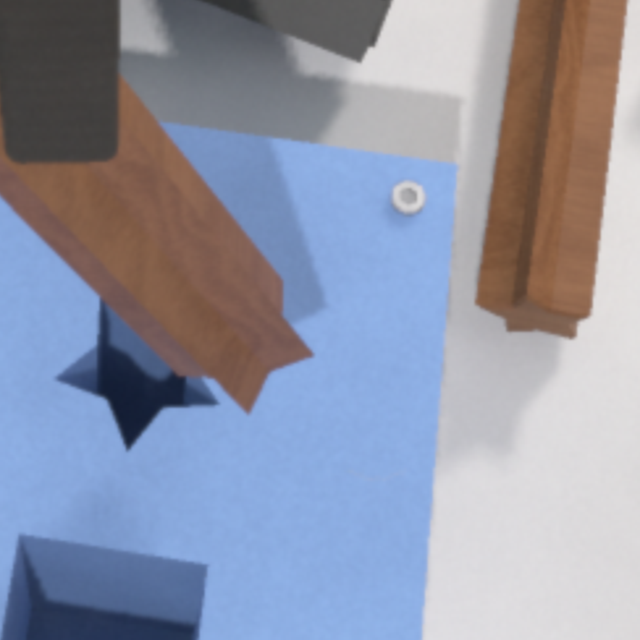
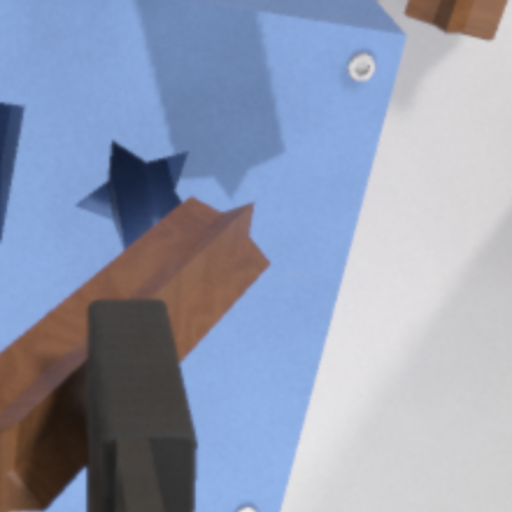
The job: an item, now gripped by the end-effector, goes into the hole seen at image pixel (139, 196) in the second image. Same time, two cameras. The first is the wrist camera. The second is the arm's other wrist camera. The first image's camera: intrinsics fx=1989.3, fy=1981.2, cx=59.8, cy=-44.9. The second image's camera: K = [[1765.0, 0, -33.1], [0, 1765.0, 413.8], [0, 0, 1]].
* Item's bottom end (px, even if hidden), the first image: (246, 345)
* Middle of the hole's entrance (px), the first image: (140, 365)
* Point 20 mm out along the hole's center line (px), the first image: (143, 308)
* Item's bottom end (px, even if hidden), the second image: (221, 241)
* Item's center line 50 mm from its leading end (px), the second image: (113, 344)
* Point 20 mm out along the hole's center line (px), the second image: (149, 241)
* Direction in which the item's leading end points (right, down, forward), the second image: [0.38, -0.33, 0.86]
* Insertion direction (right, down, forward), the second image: [0.02, -0.43, 0.90]
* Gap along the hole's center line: 14.0 mm
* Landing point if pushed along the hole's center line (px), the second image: (211, 209)
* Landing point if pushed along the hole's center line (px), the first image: (238, 384)
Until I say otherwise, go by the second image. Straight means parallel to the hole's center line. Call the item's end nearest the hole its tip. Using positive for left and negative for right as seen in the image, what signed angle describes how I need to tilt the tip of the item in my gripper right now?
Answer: 19.3°
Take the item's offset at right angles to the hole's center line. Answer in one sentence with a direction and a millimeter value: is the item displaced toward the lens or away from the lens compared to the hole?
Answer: It is displaced 5.3 mm away from the lens.
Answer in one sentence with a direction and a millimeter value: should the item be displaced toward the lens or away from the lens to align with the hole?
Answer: It should be displaced 5.3 mm toward the lens.
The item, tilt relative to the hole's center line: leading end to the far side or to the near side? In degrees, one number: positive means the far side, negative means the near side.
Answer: 10.7
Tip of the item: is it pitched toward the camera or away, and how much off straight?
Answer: Away, 10.7°
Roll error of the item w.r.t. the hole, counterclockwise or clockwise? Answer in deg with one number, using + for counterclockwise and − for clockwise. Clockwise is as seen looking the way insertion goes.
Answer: 10.2
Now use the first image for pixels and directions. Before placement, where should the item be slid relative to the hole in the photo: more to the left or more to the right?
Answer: It should be slid more to the left.
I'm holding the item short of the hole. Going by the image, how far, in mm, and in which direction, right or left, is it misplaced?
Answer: 11.1 mm, right
